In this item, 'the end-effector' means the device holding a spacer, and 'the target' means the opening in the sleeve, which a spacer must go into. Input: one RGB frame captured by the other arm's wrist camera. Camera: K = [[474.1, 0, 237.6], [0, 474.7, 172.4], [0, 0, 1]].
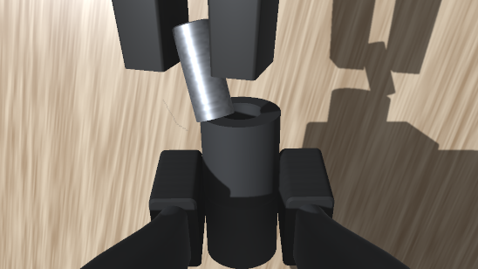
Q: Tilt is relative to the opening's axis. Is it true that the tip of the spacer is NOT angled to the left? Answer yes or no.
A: yes
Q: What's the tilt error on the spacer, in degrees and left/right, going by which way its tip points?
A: 13° right
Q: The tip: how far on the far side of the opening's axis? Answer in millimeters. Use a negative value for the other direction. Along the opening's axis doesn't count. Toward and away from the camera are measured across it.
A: -17.8
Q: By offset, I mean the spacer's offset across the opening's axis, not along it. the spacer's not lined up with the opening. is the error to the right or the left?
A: to the left
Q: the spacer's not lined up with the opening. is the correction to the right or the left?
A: to the right
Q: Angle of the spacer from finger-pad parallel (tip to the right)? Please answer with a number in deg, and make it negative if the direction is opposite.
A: 18
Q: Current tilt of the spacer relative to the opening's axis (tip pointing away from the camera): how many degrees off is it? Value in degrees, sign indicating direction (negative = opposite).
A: -18
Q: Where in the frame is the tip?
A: (215, 117)
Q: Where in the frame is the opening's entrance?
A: (240, 110)
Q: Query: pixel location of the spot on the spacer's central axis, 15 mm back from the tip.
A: (193, 32)
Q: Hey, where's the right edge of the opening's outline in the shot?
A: (260, 110)
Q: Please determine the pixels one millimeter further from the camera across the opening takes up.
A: 1.7
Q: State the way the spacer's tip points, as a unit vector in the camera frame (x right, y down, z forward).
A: [0.24, 0.95, 0.20]
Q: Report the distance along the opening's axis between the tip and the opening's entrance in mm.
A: 6.2 mm
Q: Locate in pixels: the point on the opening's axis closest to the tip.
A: (239, 83)
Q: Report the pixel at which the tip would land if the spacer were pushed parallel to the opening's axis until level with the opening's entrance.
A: (216, 148)
